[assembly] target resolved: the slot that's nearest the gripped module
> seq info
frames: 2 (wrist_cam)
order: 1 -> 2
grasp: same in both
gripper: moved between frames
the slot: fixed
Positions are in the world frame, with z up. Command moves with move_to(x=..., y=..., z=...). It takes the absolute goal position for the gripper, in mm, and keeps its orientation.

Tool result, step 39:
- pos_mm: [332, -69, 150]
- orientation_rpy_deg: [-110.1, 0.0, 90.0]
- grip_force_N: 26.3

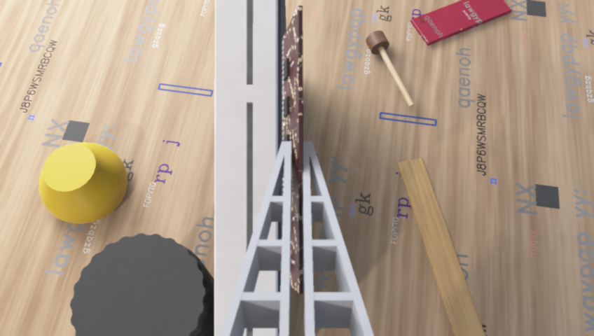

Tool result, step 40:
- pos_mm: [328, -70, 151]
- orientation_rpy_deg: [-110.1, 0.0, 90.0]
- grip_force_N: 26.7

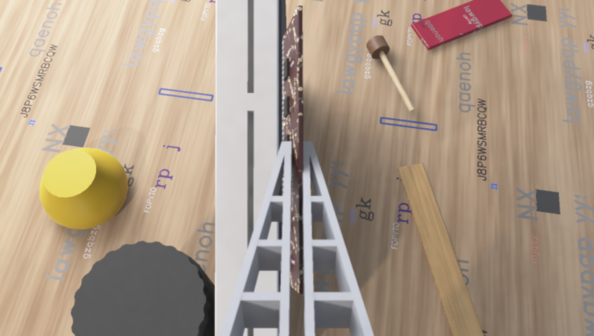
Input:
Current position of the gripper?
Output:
[328, -70, 151]
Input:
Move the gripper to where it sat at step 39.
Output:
move_to(x=332, y=-69, z=150)
